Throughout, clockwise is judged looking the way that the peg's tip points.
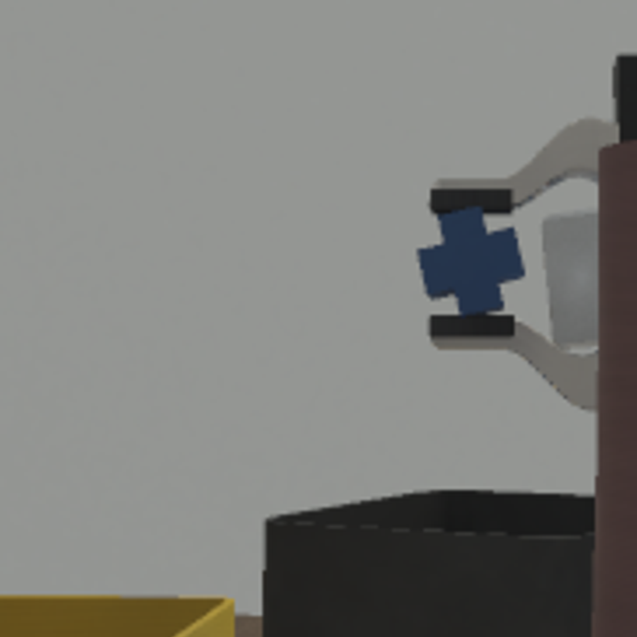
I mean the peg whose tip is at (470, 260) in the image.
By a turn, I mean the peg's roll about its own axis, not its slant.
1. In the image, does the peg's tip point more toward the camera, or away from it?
toward

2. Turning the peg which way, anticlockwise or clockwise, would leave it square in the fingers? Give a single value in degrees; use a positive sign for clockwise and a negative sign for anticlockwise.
-13.2
